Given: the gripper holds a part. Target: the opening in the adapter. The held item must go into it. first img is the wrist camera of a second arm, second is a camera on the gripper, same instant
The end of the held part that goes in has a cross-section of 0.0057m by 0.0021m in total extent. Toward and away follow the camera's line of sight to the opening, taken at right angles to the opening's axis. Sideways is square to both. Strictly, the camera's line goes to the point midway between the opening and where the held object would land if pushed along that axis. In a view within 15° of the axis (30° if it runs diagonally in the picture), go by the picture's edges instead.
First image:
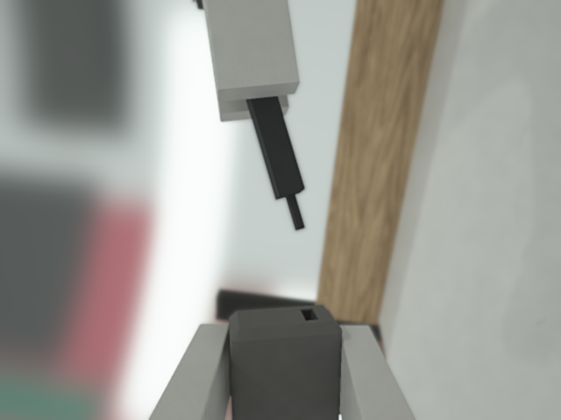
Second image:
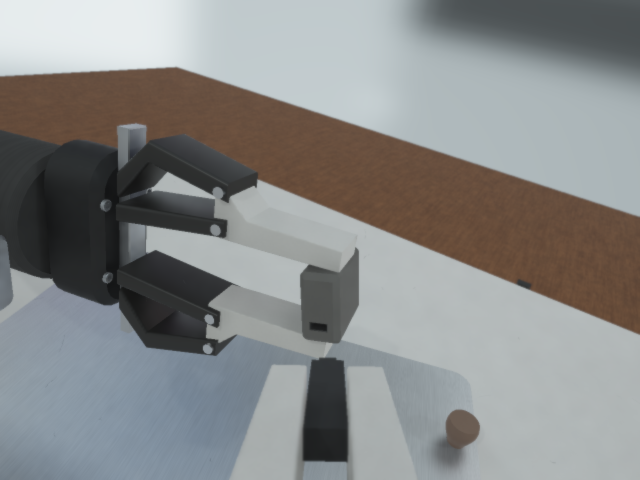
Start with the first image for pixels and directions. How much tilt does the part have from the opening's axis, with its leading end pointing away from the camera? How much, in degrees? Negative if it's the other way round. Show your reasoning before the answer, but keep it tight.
If it were straight, the part would be seen about 77° from end-on
It's seen about 90° from end-on
Its rear end leans 90 - 77 = 13° farther from the camera, so its leading end points closer to the camera
So: -13
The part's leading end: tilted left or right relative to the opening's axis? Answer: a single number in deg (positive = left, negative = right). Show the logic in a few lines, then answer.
Leading end at [300, 229]
30 mm back along its center line: [270, 129]
If it were straight, that would be at [301, 121]
The difference has a component of 31.6 px left
At about 3.58 px/mm, that's 31.6 / 3.58 = 8.8 mm
Its rear end leans asin(8.8 / 30) = 17° that way, so its leading end points right
So: -17
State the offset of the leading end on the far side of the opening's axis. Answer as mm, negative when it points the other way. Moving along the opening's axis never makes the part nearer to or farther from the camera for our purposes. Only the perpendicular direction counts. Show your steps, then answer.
The first image: leading end at [300, 229], opening at [309, 314]
The second image: leading end at [327, 360], opening at [318, 327]
Let g be the gap along the axis, d the offset away from the first image's camera, and s the offset to the right in the first image
s ≈ -2.6 mm
In the first image it looks 23.2 mm out along the axis: 0.91 g + 0.42 d + 0.01 s = 23.2
In the second image it looks 8.5 mm across the axis (right is positive): 0.96 d + 0.29 s = 8.5
Solving: g = 21.1 mm, d = 9.6 mm
So: 9.6
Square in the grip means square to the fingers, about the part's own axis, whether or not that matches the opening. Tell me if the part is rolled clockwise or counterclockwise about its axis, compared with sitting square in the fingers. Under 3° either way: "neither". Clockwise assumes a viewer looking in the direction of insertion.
neither
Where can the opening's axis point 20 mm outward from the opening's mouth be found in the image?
[309, 242]
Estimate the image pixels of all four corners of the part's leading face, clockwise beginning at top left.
[295, 231], [302, 229], [305, 228], [298, 230]
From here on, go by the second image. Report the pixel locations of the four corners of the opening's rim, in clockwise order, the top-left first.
[310, 322], [326, 324], [326, 331], [310, 329]
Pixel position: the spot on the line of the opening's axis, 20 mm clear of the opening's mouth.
[300, 355]
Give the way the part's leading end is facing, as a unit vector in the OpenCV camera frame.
[0.02, -0.08, 1.00]
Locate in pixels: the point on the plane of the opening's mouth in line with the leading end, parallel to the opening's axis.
[343, 329]
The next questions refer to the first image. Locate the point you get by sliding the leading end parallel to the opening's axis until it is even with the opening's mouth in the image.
[299, 300]
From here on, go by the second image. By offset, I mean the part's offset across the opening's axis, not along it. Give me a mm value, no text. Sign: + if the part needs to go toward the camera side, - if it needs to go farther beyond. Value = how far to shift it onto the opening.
-4.9
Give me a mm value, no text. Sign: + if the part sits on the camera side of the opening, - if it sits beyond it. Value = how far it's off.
4.9
